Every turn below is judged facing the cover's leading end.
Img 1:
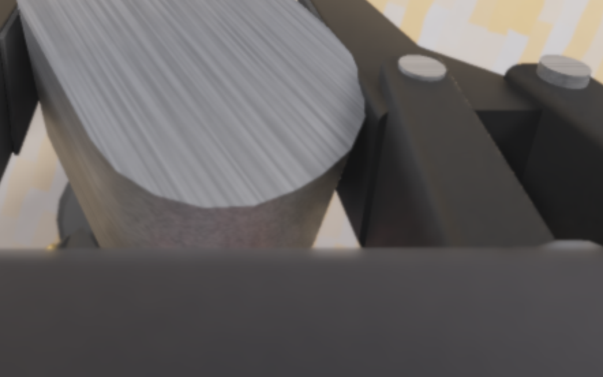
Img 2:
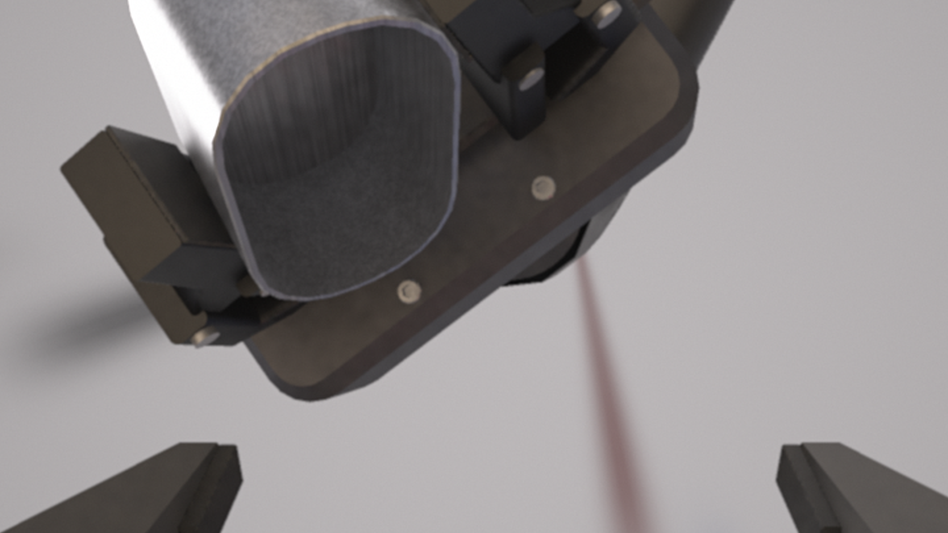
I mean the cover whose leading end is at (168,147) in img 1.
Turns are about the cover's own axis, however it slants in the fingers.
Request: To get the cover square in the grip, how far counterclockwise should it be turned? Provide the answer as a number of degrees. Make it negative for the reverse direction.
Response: 30
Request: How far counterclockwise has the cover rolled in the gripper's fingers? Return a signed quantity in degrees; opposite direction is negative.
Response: -30
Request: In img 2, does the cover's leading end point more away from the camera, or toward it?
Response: toward
